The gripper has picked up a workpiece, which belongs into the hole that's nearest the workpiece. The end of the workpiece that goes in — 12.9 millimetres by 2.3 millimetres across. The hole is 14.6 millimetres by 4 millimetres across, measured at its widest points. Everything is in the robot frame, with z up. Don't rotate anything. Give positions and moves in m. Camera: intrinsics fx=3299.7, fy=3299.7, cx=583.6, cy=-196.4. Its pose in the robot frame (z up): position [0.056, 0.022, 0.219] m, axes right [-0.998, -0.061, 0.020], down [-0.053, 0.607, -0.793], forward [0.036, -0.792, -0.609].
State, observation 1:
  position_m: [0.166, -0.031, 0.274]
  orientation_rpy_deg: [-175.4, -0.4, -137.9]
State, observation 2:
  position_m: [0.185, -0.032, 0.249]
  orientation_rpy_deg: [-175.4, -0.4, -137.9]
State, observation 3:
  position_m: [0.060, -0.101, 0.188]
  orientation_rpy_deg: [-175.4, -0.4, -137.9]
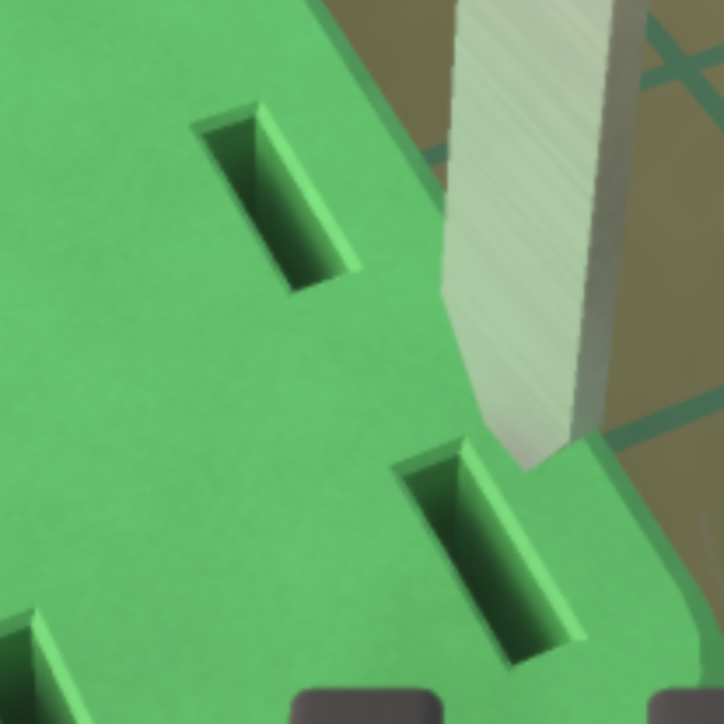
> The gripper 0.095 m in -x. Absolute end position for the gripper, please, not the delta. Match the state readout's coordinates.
[-0.035, -0.101, 0.188]
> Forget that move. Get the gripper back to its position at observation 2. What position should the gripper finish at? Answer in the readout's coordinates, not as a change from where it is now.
[0.185, -0.032, 0.249]
